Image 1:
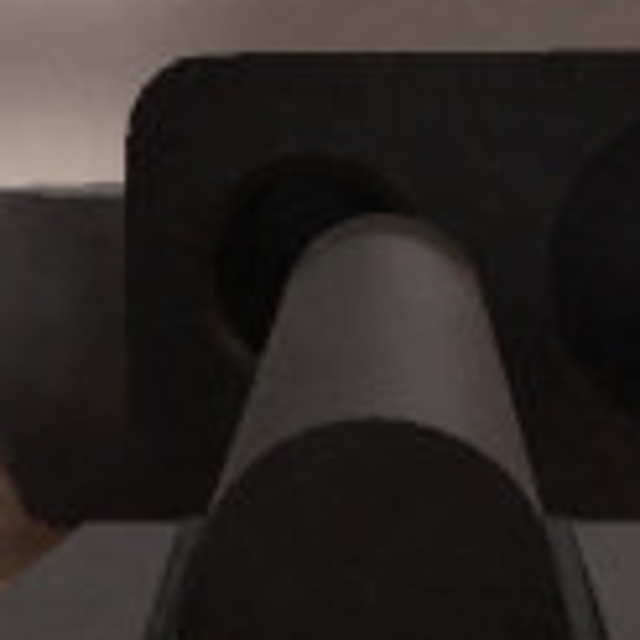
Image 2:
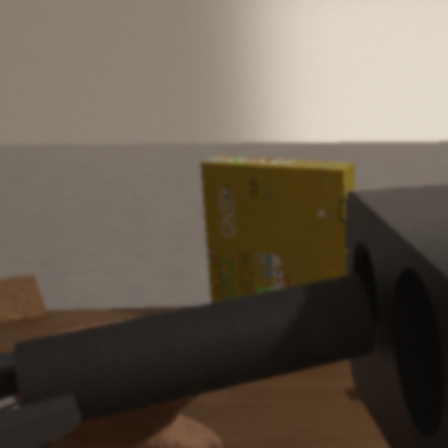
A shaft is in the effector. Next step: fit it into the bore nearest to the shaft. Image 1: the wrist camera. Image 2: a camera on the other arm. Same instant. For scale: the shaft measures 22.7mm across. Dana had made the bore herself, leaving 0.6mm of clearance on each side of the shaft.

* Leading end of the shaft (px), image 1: (383, 312)
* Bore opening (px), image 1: (312, 273)
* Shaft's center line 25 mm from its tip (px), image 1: (382, 364)
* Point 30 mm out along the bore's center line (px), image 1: (287, 302)
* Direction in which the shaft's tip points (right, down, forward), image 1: [0.01, -0.07, 1.00]
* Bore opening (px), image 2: (364, 289)
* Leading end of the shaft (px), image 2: (362, 314)
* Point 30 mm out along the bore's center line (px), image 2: (257, 301)
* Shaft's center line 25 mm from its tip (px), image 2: (272, 333)
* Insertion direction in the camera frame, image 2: [0.94, -0.09, 0.34]
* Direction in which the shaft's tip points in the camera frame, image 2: [0.92, -0.19, 0.34]
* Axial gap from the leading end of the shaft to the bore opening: 3 mm
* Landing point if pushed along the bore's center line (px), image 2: (372, 312)
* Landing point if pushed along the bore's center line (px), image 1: (384, 309)

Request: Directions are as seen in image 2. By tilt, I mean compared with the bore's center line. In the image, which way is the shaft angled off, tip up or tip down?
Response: Tip up

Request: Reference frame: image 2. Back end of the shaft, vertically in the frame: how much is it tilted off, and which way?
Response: 5°, down

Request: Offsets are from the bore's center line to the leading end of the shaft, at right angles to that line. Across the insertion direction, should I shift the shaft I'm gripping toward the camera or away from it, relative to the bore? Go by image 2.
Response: I should shift it away from the camera.

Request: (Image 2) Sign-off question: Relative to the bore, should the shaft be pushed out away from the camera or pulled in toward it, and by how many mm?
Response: Out away from the camera, 6 mm

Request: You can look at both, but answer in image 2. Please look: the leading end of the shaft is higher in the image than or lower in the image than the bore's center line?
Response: Lower

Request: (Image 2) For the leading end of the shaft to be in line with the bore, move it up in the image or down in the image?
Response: Up
